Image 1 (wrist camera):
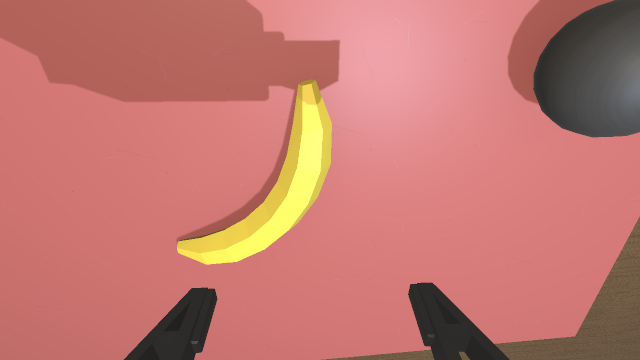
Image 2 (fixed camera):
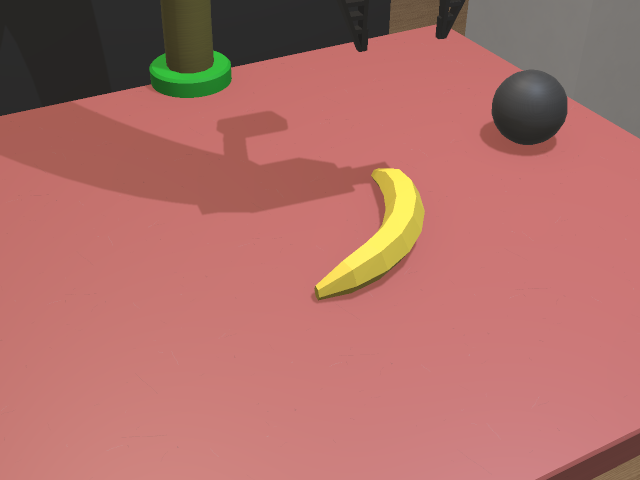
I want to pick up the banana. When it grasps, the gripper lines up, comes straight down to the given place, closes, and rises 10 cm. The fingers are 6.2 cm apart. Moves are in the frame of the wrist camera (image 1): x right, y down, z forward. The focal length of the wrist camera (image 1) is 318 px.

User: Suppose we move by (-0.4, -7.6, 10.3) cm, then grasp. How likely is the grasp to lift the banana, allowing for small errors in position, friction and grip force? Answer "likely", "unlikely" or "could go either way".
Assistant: unlikely
